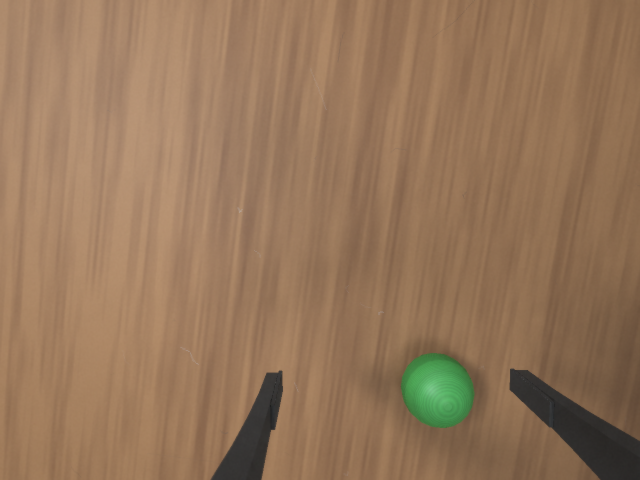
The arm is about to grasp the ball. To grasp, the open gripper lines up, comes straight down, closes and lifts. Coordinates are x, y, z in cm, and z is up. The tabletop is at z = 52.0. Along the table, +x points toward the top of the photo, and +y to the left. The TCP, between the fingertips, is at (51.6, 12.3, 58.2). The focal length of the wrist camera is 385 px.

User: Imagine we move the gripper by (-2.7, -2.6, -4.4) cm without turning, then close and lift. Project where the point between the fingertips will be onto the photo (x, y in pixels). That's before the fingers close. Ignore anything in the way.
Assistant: (431, 393)

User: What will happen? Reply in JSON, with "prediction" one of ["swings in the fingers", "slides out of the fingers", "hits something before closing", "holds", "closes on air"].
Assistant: {"prediction": "holds"}

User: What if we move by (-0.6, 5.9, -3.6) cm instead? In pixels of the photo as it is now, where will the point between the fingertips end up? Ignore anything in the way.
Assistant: (248, 357)

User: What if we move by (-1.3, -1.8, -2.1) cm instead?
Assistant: (427, 386)

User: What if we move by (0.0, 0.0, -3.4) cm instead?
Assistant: (381, 345)

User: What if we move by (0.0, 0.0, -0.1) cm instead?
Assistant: (395, 378)

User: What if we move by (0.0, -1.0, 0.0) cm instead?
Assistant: (424, 379)

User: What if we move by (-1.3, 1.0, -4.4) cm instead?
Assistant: (357, 364)
